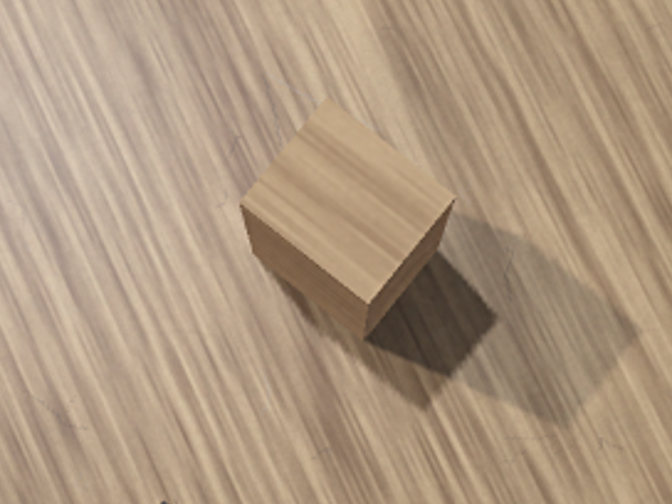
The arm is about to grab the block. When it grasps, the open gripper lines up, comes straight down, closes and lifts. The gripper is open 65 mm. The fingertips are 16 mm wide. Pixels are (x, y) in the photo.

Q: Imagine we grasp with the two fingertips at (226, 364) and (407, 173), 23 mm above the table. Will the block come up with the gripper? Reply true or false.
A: true
